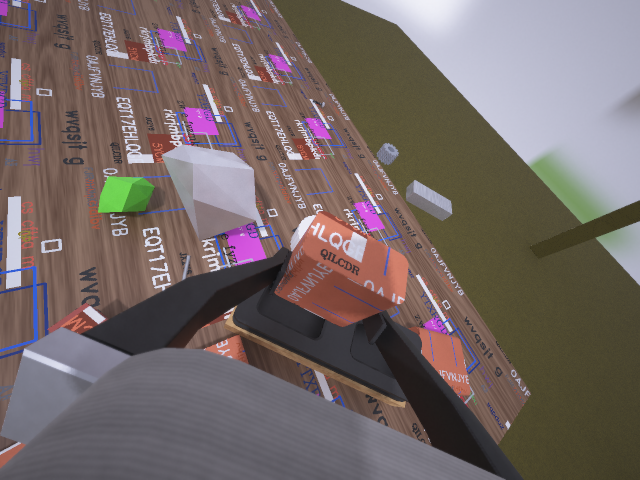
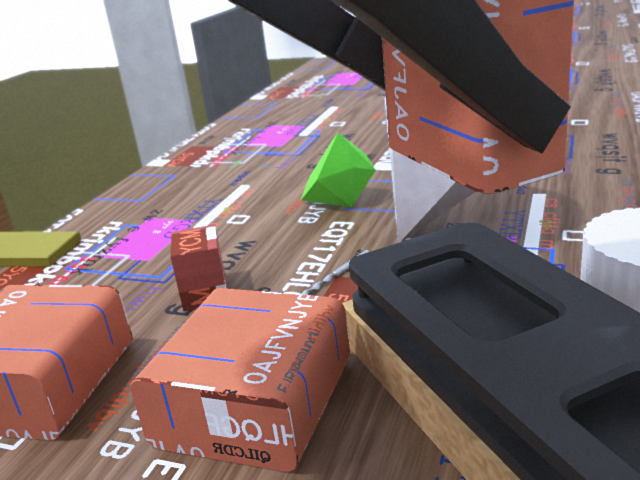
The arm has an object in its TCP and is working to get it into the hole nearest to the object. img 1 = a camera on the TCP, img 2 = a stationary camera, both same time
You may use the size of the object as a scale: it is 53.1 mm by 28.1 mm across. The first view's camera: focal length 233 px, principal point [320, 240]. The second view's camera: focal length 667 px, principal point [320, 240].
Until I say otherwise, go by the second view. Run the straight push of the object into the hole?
Yes. It's lined up and straight, so slide it straight in.
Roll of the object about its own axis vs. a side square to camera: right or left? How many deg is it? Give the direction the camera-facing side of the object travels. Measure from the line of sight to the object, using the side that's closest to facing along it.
Right, 35°
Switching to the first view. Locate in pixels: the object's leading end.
[316, 291]
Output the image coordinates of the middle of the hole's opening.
[295, 308]
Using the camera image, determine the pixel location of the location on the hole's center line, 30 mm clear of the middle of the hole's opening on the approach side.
[308, 297]
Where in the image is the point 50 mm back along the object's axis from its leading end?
[355, 259]
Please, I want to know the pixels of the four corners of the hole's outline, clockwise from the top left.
[273, 277], [330, 306], [319, 340], [256, 309]
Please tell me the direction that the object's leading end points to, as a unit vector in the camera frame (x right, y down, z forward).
[-0.39, 0.48, 0.79]
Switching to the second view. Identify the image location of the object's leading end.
[469, 157]
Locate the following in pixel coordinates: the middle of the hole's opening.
[471, 286]
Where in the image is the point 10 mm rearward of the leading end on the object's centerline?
[469, 124]
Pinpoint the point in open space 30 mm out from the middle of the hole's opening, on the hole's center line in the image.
[470, 200]
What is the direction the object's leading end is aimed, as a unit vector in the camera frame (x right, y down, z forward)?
[0.11, 0.89, 0.44]
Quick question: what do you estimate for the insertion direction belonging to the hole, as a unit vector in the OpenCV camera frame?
[0.11, 0.89, 0.44]
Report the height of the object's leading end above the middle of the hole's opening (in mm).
43.9 mm
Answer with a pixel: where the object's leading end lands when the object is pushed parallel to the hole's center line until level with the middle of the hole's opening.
[471, 286]
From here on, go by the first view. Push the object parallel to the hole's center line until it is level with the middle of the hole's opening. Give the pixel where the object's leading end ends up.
[295, 308]
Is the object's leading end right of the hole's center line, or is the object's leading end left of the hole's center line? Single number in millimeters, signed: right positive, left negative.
0.2
